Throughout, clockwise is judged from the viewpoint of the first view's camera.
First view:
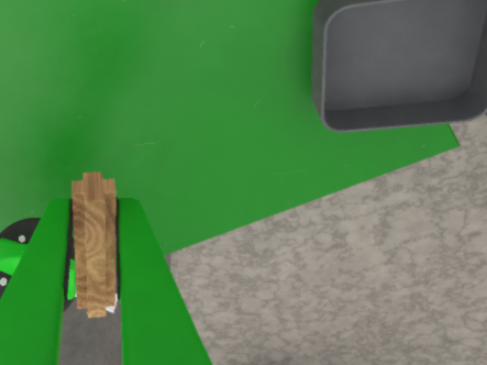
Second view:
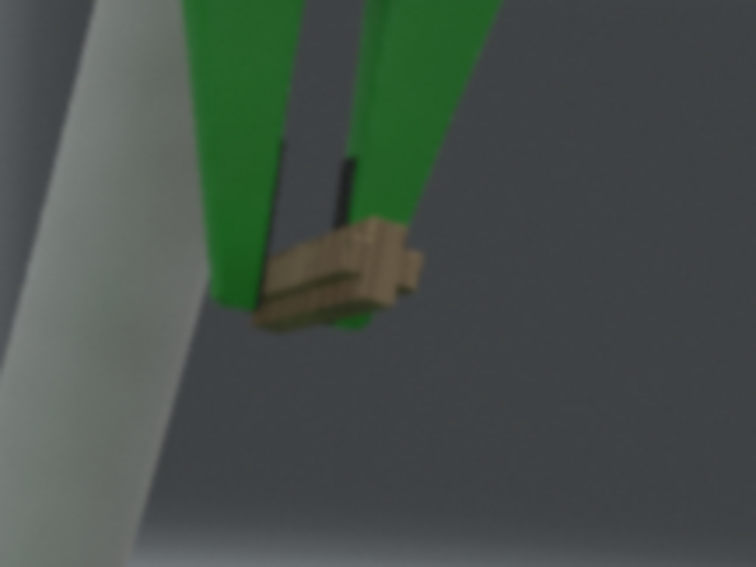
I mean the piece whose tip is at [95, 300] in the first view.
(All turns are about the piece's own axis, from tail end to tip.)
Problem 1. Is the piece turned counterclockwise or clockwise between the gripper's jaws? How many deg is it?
4.5° counterclockwise
